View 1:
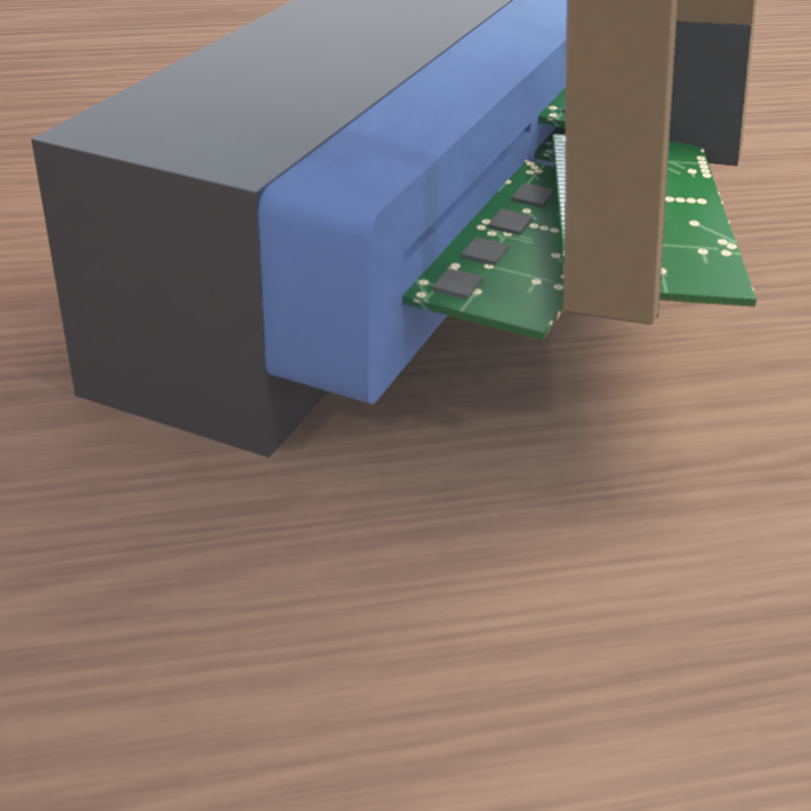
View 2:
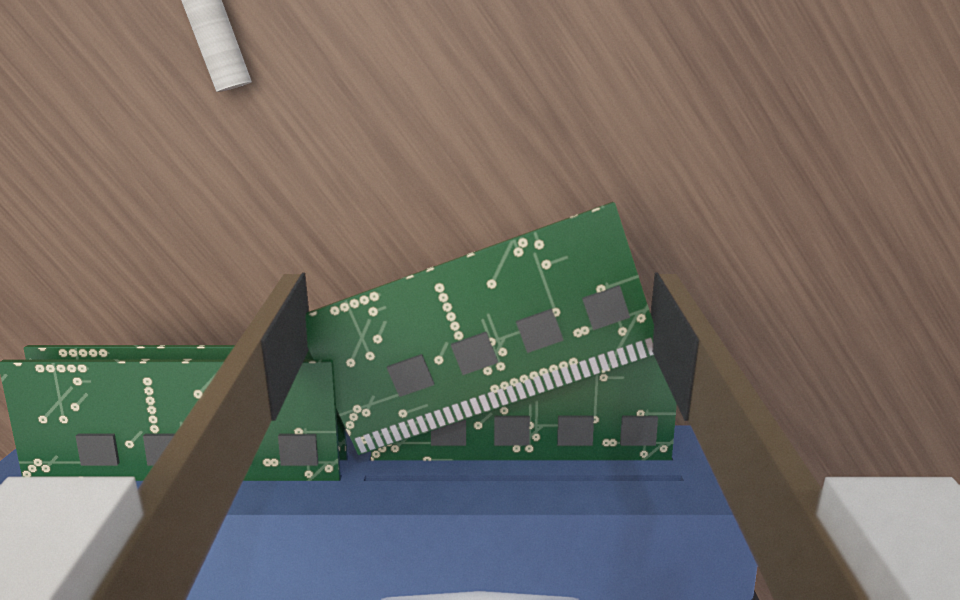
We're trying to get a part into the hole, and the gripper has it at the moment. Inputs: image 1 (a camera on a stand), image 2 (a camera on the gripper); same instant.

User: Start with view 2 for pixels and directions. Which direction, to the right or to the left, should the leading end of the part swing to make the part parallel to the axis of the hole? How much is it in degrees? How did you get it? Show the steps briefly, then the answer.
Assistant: Leading end at [507, 403]
30 mm back along its center line: [456, 274]
If it were straight, that would be at [508, 265]
The difference has a component of 52.6 px to the left
At about 5.04 px/mm, that's 52.6 / 5.04 = 10.4 mm
Its back end leans asin(10.4 / 30) = 20° that way, so its leading end points to the right
Final answer: 20° left
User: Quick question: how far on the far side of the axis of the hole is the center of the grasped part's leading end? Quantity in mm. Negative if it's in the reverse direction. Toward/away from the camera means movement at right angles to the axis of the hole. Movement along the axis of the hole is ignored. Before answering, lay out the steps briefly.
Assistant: View 2: leading end at [507, 403], hole at [523, 477]
View 1: leading end at [558, 204], hole at [474, 185]
Let g be the gap along the axis, d the offset away from view 2's camera, and s the offset to the right in view 2
s ≈ -3.7 mm
In view 2 it looks 15.0 mm out along the axis: 0.86 g + 0.51 d + 0.01 s = 15.0
In view 1 it looks 0.0 mm across the axis (down is positive): 0.92 d + 0.39 s = 0.0
Solving: g = 16.6 mm, d = 1.6 mm
Final answer: 1.6
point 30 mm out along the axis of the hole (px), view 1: [620, 217]
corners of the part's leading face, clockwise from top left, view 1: [552, 136], [565, 282], [564, 290], [551, 142]
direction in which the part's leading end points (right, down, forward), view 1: [-1.00, -0.07, 0.03]
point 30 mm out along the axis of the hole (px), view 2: [526, 346]
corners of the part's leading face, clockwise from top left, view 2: [365, 450], [655, 352], [656, 354], [364, 453]
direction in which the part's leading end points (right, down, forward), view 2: [0.35, 0.90, 0.27]
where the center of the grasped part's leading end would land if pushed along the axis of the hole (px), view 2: [506, 473]
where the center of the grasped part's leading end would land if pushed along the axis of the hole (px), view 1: [480, 187]
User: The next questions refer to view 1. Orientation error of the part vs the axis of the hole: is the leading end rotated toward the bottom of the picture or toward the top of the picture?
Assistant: down
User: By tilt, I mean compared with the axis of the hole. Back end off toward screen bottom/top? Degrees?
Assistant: Toward screen top, 8°
